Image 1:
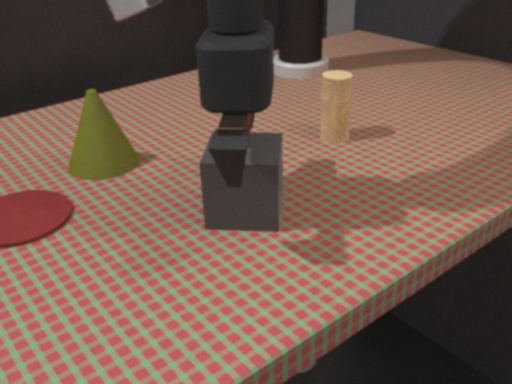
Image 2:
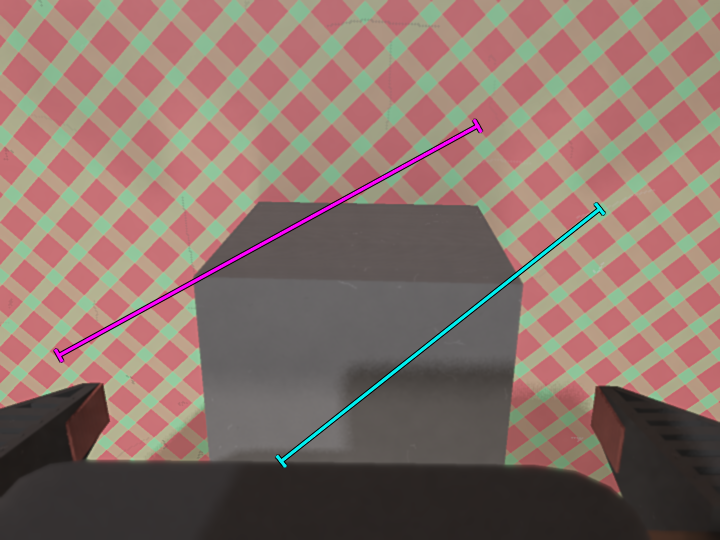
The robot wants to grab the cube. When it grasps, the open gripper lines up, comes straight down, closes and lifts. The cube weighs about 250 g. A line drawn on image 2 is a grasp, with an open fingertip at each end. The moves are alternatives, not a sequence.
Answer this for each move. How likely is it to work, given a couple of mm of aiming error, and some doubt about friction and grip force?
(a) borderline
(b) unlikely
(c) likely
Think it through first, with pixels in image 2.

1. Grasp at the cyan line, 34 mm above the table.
Open fingertips: [281, 461] and [599, 208]
Way in: a finger hits the cube at [244, 530].
Answer: b

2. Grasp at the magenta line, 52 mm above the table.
Open fingertips: [58, 355] and [477, 125]
Way in: clear.
The fingers overlap it by 13 mm from their tips.
They meet a corner or a slope.
That's too steep for friction to hold.
Answer: b
